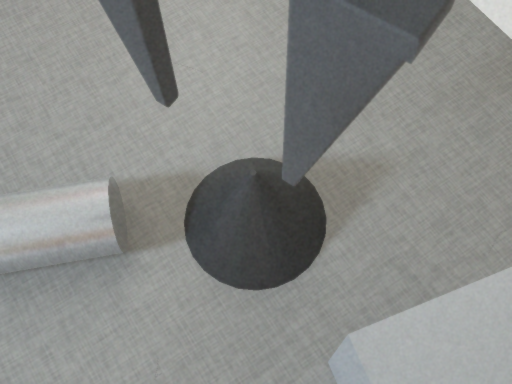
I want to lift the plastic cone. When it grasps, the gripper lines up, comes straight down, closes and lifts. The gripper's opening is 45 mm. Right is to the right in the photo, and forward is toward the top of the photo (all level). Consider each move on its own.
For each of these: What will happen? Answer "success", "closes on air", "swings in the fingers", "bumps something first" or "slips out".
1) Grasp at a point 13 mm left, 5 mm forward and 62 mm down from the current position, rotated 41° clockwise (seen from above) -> closes on air
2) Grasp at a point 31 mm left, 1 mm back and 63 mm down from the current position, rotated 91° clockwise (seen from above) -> closes on air
